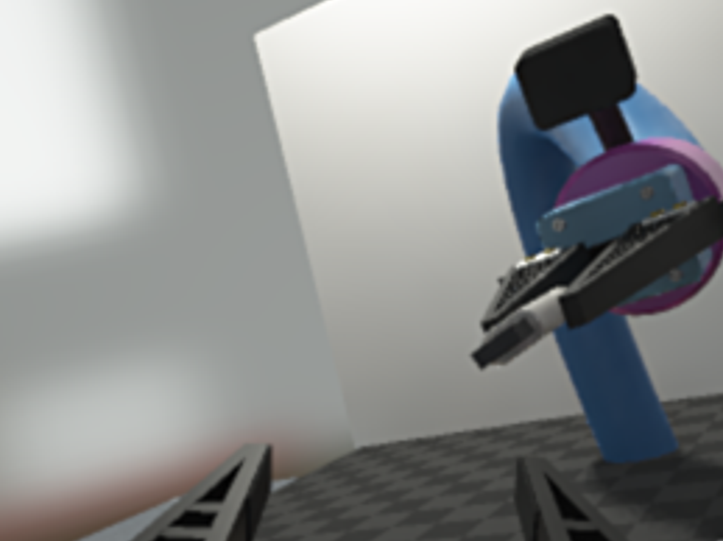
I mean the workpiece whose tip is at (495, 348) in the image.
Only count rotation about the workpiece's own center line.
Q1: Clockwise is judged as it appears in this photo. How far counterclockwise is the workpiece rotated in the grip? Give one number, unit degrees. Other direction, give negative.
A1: 17.7

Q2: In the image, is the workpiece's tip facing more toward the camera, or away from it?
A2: toward

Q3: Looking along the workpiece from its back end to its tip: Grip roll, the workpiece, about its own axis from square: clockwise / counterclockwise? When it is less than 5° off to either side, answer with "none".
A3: clockwise

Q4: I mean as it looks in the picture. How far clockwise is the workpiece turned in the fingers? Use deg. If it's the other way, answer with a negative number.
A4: -17.7

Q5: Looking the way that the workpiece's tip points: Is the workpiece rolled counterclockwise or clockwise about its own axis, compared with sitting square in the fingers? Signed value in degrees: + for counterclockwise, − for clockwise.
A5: -17.7
